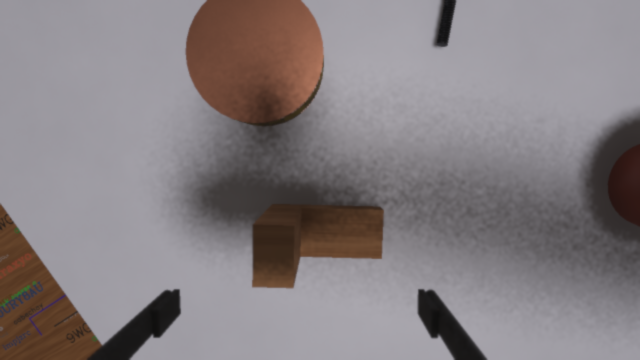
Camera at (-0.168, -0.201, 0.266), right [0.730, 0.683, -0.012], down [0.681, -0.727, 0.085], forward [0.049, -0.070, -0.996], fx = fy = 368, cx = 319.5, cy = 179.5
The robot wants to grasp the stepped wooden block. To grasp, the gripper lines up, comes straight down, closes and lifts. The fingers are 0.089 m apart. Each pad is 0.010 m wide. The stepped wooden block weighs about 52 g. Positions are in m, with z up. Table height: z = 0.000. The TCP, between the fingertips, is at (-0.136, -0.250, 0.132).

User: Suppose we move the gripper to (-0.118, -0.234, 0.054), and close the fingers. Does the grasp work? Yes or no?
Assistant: No
